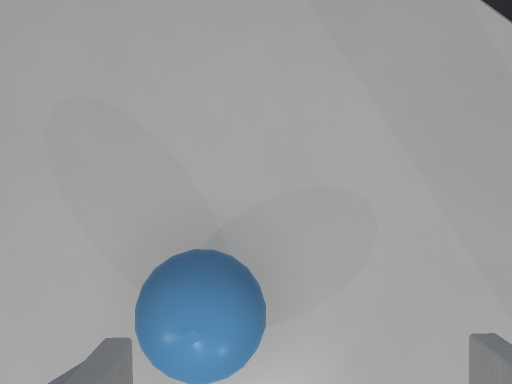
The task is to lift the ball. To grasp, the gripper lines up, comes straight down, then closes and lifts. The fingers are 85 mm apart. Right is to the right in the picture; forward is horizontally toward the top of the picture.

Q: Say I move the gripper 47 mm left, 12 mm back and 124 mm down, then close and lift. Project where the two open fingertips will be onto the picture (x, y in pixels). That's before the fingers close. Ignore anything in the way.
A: (106, 292) and (270, 290)

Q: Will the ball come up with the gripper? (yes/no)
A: yes

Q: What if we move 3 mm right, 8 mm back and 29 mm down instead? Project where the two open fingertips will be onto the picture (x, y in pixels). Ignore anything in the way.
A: (167, 356) and (436, 353)

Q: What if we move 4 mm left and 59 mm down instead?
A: (165, 304) and (389, 302)
